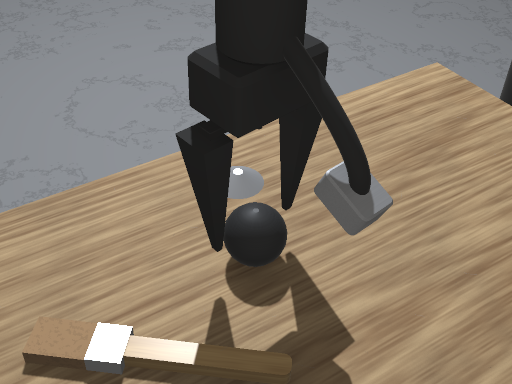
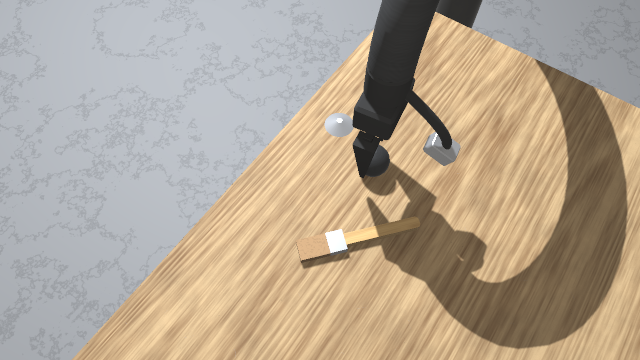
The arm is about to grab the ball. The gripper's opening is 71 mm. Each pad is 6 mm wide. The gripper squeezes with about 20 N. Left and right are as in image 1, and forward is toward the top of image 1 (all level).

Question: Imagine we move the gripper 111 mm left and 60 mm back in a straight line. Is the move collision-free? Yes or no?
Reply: No
